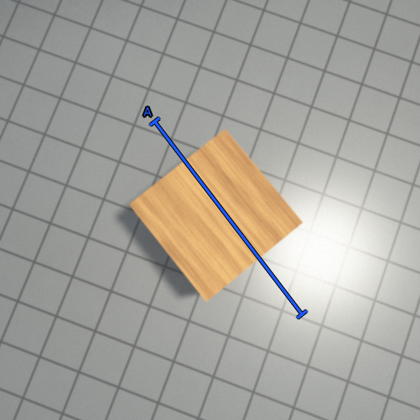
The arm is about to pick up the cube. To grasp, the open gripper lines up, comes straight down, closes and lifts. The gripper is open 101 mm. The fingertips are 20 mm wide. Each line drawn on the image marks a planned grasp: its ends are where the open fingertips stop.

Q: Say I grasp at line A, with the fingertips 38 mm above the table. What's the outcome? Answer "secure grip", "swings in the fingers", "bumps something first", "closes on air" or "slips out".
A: secure grip
